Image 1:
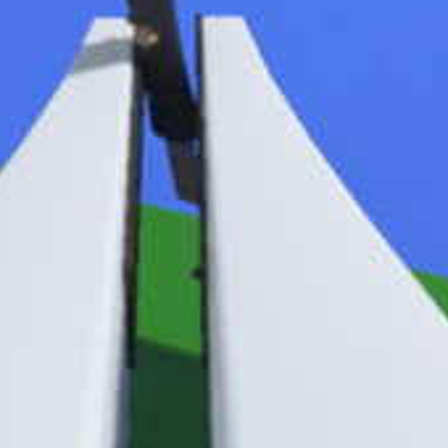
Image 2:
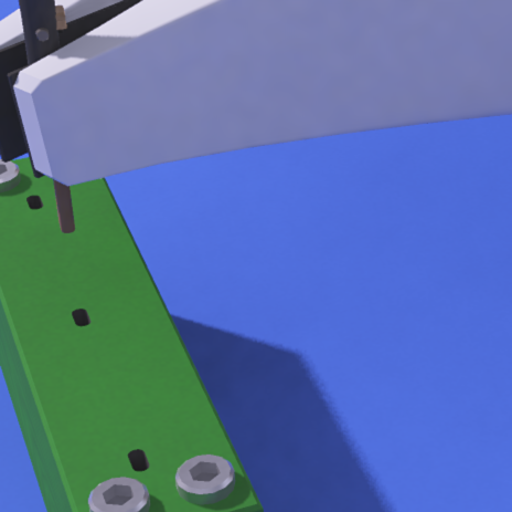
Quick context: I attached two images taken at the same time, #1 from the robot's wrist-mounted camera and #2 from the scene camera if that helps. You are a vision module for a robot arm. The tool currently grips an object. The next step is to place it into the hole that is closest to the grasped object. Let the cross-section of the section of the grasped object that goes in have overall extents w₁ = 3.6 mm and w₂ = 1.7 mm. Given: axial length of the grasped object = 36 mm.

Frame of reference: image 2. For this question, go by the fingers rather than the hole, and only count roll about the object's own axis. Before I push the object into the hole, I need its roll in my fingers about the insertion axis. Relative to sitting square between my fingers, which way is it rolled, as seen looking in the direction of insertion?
Clockwise
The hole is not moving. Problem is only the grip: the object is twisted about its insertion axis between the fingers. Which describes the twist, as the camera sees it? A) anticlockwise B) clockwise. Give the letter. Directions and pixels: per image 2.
B
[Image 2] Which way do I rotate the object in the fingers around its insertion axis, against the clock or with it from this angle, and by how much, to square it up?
Against the clock, 27.7°
